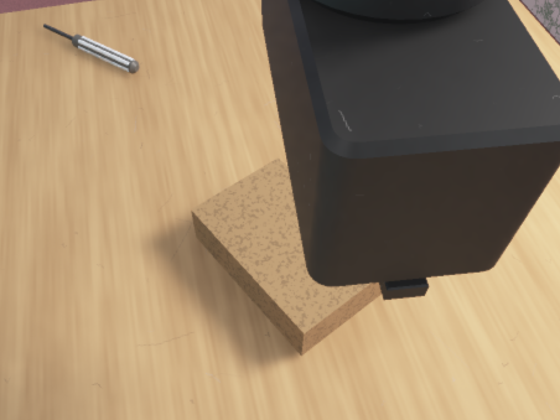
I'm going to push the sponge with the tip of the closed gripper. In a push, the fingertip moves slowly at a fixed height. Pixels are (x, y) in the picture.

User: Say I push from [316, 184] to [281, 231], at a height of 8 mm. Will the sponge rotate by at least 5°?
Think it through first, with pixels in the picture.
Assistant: In the picture, it goes mostly down.
The center of mass is at [288, 249]. Projected to the push's height, it's at [288, 256].
The push's line passes left of the center of mass.
Pushing down, left of the center of mass, turns it counterclockwise.
Answer: Yes.
